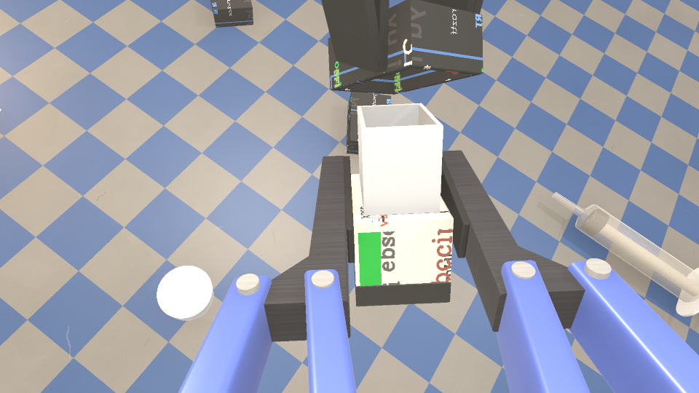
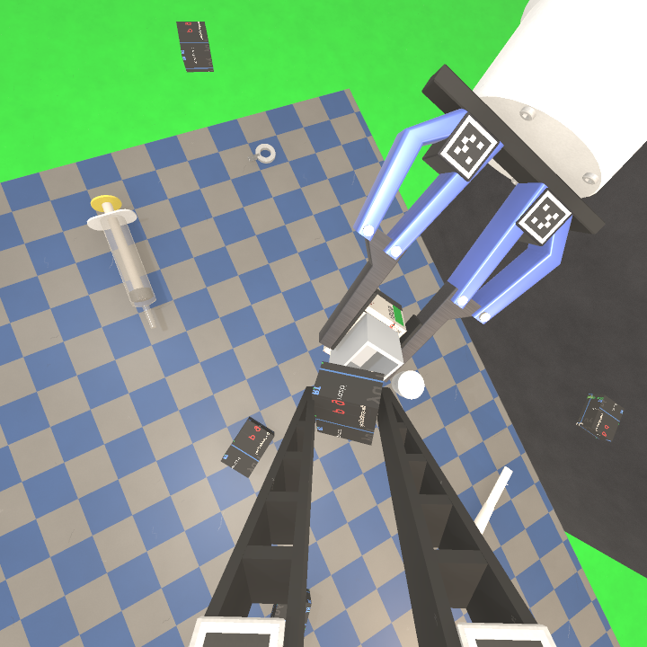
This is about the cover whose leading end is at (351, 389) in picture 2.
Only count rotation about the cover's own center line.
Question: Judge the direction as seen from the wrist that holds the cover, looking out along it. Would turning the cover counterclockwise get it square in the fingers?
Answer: No
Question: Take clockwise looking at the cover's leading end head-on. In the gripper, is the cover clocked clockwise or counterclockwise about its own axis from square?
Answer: Clockwise
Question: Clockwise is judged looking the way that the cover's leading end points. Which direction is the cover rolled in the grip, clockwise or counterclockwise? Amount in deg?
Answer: Counterclockwise, 2.8°
